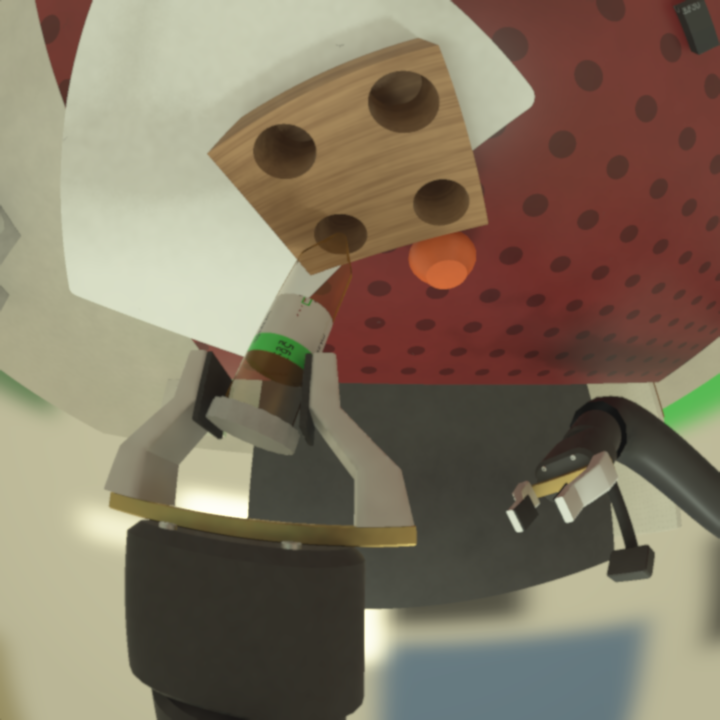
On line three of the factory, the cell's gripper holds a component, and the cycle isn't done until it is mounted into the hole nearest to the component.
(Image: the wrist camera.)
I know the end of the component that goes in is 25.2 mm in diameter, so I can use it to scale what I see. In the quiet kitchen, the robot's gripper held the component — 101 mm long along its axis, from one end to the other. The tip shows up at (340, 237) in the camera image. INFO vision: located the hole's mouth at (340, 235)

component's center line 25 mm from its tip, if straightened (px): (337, 273)
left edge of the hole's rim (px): (313, 233)
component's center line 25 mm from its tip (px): (322, 271)
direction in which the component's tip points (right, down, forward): [0.26, -0.84, 0.48]
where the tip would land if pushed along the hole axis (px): (340, 235)
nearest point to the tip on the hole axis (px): (340, 237)
